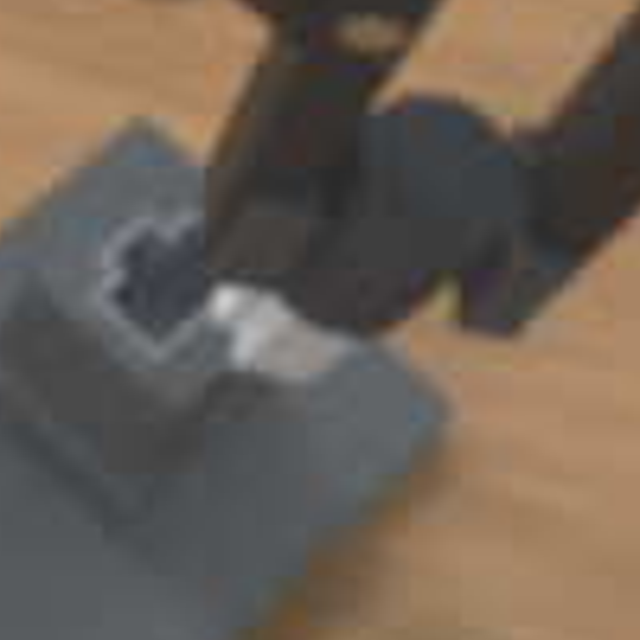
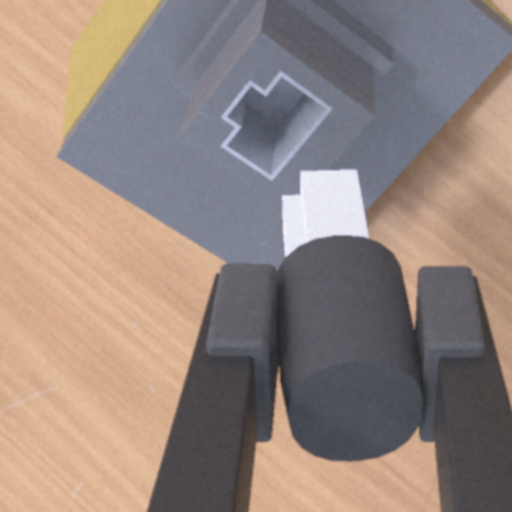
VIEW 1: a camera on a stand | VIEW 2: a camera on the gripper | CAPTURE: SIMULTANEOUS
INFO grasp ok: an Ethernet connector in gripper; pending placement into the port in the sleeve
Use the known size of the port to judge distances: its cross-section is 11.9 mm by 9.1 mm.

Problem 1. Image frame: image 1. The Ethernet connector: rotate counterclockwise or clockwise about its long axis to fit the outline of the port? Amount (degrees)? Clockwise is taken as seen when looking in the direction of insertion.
Clockwise, 37.3°
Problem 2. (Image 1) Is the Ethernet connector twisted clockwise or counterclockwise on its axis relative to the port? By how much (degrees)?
Counterclockwise, 37.3°
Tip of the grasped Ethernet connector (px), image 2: [328, 210]
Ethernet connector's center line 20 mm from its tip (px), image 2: [342, 315]
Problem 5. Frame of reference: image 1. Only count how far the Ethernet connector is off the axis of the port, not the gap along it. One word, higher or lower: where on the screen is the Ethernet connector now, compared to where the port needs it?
lower
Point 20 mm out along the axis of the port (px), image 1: [237, 185]
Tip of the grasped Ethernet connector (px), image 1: [276, 312]
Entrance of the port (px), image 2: [276, 127]
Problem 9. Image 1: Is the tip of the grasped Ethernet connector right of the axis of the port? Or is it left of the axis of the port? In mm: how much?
Right, 6.9 mm
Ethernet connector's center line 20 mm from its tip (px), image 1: [366, 235]
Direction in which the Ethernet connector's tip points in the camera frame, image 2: [-0.14, -0.64, 0.76]
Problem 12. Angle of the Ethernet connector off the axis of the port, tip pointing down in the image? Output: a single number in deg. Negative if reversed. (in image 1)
-4.3
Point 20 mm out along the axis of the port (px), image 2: [265, 206]
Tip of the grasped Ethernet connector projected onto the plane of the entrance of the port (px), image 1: [243, 358]
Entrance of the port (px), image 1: [174, 283]
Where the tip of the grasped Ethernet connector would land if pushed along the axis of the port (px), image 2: [329, 171]
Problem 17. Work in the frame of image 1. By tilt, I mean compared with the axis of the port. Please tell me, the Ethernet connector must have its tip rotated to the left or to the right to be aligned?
To the right.
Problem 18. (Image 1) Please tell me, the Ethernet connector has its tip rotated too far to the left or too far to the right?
Too far to the left.
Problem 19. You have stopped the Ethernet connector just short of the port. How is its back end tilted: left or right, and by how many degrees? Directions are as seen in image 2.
Right, 5.8°
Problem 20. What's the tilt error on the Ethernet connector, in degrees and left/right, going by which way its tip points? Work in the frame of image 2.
5.8° left
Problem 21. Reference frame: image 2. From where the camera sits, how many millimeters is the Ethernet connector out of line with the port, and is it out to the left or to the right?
7.2 mm, to the right
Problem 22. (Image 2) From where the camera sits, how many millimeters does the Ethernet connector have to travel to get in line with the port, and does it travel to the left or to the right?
7.2 mm, to the left
